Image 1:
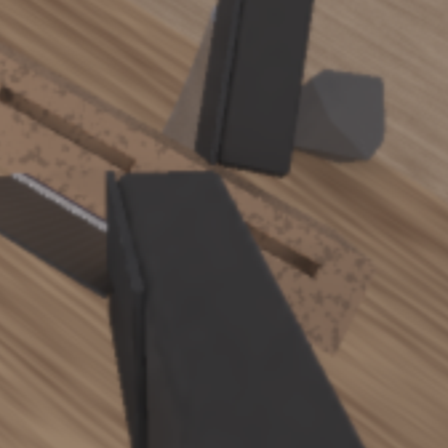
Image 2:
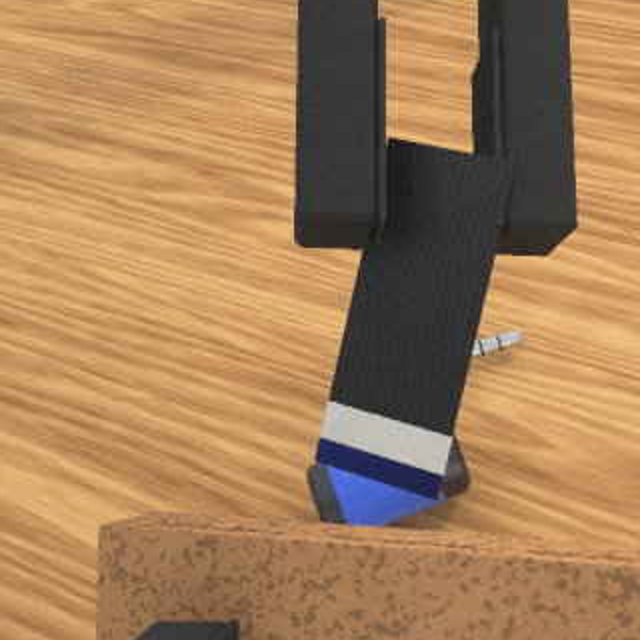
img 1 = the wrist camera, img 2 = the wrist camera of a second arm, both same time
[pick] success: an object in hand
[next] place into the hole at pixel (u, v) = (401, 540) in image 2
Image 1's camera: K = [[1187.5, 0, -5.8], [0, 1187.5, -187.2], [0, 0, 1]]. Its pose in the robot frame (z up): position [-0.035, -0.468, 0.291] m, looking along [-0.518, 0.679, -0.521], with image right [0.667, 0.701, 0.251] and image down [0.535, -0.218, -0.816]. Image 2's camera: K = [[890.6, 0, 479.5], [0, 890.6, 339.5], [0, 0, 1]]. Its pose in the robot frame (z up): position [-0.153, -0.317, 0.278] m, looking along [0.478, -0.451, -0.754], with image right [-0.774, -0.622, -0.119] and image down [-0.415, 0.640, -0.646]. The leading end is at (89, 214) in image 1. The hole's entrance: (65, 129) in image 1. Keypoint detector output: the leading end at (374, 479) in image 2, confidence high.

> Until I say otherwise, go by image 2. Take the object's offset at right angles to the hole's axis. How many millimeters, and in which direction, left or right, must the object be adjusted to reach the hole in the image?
4.1 mm, right

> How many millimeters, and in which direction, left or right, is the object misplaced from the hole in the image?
4.1 mm, left

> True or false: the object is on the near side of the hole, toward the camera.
False

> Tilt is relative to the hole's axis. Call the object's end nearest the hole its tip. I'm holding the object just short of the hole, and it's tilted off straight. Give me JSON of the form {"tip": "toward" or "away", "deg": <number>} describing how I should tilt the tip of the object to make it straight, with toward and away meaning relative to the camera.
{"tip": "toward", "deg": 7.0}

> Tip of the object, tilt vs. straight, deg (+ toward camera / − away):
-7.0°

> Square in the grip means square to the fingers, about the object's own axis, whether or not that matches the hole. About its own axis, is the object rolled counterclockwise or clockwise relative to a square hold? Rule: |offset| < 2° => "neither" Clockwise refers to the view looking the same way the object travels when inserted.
Clockwise

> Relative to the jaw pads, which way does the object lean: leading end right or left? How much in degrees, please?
11.3° left

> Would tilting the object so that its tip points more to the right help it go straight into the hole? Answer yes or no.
yes
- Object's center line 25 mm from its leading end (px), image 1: (59, 224)
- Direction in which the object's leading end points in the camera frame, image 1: [0.22, 0.27, 0.94]
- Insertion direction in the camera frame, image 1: [0.03, 0.14, 0.99]
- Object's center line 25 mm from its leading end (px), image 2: (410, 324)
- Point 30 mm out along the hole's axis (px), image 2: (403, 334)
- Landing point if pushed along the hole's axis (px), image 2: (374, 528)
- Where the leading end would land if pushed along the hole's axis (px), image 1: (87, 204)

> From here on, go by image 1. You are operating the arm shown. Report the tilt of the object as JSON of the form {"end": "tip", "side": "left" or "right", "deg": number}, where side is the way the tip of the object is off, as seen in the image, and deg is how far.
{"end": "tip", "side": "right", "deg": 11.5}

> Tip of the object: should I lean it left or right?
Left.

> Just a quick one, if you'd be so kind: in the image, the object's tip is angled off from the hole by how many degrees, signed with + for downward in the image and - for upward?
+7.9°

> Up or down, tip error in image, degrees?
Down 7.9°
